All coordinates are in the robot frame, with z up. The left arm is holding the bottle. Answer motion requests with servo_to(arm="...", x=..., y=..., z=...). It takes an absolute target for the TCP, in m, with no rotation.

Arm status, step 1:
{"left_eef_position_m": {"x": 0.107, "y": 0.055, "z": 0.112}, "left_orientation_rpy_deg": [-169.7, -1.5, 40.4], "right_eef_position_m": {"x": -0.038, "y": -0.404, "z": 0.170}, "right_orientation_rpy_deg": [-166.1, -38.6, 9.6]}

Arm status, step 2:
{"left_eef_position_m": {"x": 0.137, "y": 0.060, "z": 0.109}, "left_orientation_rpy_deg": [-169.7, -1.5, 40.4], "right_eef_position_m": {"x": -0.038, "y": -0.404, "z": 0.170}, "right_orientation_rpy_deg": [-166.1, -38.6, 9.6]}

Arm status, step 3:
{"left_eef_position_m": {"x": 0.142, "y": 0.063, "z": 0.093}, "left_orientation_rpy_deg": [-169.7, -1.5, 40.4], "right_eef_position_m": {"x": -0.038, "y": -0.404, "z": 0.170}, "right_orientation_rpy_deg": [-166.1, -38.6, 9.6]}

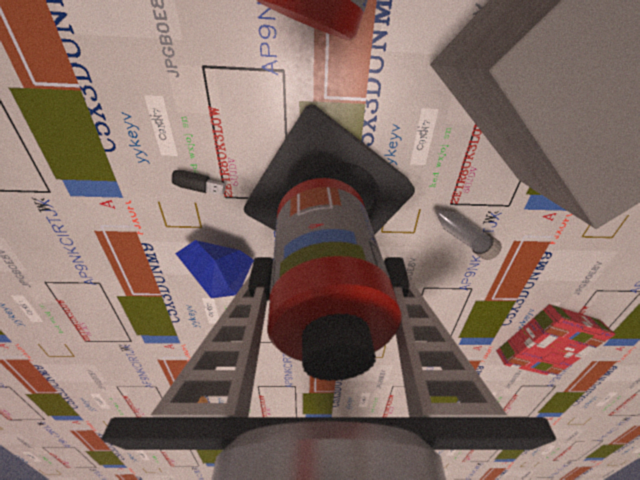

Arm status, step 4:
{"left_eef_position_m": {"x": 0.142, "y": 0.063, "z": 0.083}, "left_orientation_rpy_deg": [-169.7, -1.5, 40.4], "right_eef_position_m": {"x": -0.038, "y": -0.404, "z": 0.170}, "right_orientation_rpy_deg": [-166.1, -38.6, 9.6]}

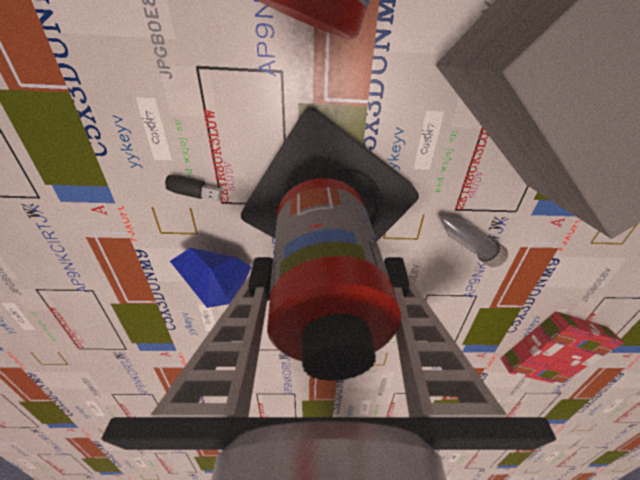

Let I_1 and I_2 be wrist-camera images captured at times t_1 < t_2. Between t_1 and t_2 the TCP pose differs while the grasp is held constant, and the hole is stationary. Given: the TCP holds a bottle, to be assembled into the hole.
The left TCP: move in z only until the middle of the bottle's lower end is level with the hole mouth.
servo_to(arm="left", x=0.142, y=0.063, z=0.055)
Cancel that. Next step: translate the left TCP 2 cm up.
servo_to(arm="left", x=0.142, y=0.063, z=0.103)
